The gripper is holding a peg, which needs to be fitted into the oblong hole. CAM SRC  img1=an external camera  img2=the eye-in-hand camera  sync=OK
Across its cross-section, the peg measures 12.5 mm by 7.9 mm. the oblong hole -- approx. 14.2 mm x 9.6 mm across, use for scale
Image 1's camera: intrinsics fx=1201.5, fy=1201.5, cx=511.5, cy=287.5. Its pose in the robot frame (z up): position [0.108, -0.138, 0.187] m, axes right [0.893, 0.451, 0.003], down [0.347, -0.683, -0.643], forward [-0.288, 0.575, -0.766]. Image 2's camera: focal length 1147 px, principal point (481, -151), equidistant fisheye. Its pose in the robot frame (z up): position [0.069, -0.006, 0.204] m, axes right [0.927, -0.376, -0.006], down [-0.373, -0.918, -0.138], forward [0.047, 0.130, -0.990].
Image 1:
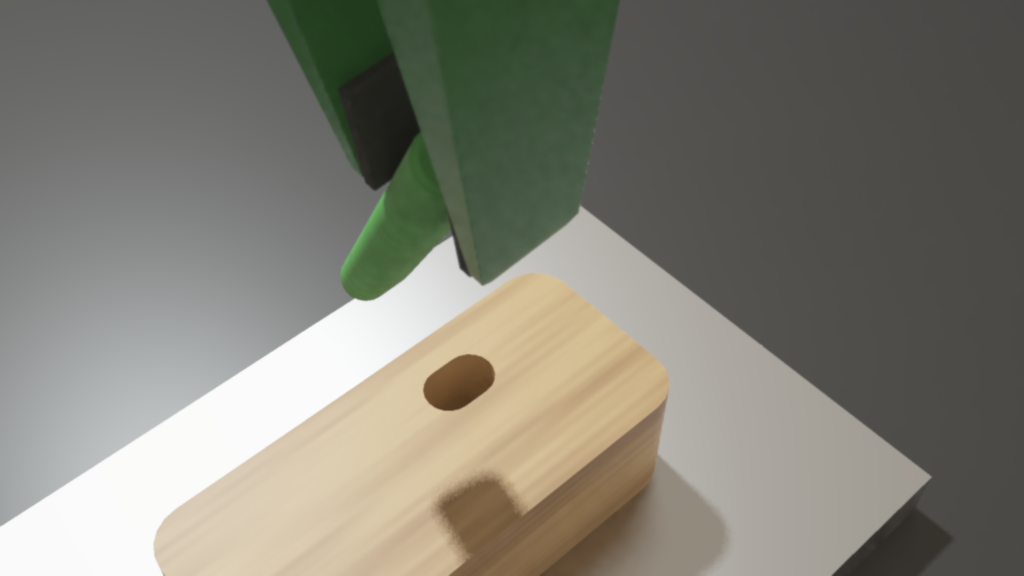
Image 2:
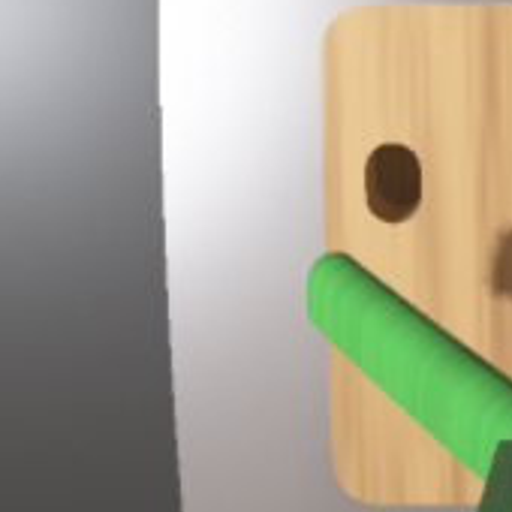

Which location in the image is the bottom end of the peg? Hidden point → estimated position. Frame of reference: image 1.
(376, 269)
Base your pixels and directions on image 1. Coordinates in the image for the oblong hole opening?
(459, 382)
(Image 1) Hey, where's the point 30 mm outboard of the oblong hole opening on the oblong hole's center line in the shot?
(453, 274)
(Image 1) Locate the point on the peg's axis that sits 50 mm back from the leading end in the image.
(427, 200)
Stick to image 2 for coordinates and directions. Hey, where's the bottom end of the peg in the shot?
(330, 289)
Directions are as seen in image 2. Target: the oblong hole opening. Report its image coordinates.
(393, 183)
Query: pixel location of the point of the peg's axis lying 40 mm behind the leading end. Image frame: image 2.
(477, 413)
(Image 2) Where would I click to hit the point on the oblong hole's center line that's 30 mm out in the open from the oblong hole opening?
(376, 214)
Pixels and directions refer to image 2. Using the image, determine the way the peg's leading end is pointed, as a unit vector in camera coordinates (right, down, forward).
[-0.53, -0.04, 0.85]
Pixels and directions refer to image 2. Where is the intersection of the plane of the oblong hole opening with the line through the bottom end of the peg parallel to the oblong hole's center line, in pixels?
(357, 242)
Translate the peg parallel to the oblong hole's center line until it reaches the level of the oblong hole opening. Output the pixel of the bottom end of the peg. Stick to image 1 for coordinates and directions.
(392, 391)
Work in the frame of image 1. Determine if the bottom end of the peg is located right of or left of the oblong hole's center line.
Left
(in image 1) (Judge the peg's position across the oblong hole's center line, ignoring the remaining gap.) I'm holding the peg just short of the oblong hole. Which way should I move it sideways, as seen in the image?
Right.
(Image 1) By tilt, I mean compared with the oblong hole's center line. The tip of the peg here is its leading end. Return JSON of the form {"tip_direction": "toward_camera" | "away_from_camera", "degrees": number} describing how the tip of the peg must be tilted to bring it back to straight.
{"tip_direction": "toward_camera", "degrees": 32}
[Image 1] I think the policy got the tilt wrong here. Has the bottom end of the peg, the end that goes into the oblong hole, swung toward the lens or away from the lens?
away
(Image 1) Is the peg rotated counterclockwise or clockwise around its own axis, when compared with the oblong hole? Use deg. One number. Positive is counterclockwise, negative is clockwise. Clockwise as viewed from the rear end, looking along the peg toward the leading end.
-1
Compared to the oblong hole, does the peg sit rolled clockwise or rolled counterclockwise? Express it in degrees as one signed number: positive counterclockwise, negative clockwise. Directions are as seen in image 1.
-1
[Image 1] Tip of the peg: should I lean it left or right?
Right.
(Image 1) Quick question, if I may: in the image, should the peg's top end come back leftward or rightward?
It should come back 10° leftward.
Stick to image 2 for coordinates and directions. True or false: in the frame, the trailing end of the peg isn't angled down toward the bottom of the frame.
False
